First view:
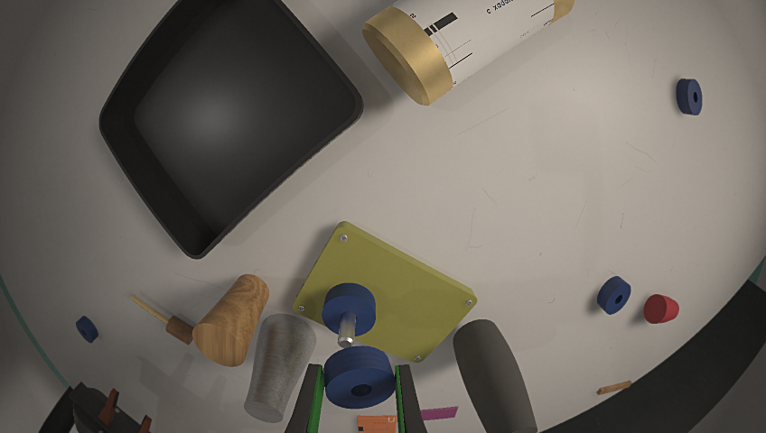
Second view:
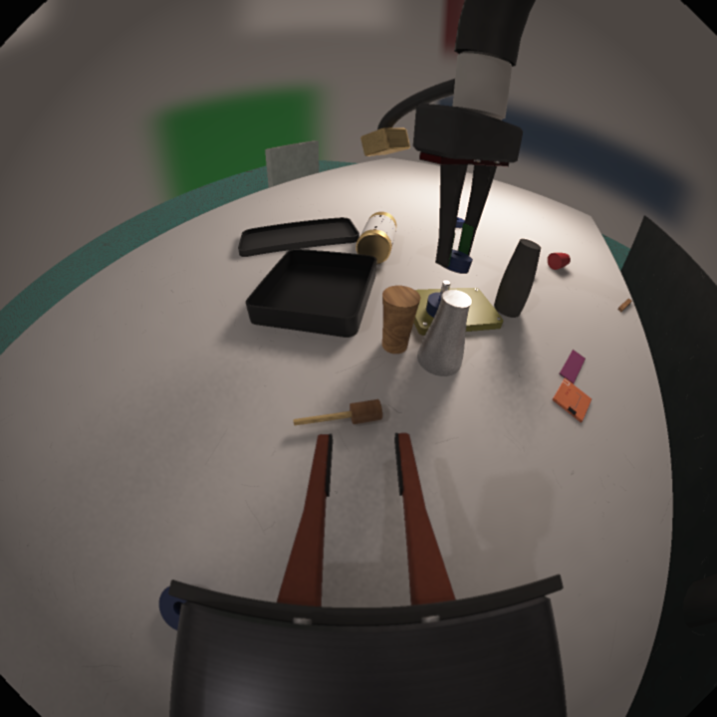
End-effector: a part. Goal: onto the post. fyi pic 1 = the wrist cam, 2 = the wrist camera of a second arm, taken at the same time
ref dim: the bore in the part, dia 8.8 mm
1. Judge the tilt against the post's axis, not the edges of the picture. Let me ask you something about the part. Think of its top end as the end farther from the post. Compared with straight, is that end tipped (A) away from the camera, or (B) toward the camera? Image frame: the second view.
A

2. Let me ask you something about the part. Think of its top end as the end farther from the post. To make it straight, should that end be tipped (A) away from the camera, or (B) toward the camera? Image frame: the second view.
B

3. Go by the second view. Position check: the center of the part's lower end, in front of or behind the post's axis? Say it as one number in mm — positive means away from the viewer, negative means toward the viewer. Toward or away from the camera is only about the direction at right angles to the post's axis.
5.3

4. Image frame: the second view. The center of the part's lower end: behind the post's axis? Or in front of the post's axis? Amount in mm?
5.3 mm behind

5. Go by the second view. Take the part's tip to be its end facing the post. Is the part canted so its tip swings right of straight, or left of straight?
Left

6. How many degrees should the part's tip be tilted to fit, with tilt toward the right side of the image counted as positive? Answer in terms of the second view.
5.3°

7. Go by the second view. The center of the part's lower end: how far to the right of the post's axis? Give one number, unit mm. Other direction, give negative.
3.2
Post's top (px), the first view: (345, 344)
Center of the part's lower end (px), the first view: (356, 368)
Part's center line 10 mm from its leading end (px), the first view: (360, 384)
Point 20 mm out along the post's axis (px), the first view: (342, 375)
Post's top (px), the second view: (446, 282)
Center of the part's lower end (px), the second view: (453, 267)
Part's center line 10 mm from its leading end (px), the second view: (456, 257)
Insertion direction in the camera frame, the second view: [-0.03, 0.69, 0.73]
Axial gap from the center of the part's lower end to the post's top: 15.2 mm
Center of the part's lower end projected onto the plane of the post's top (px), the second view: (450, 280)
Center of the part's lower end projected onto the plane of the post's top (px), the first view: (358, 345)
